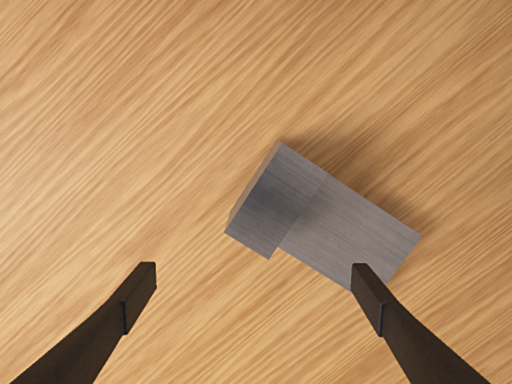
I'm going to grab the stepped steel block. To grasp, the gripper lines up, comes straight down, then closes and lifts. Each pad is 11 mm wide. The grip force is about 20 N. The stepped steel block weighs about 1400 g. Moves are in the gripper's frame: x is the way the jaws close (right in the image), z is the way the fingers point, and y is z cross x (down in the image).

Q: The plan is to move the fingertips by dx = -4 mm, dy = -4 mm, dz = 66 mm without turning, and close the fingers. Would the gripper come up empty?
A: Yes.
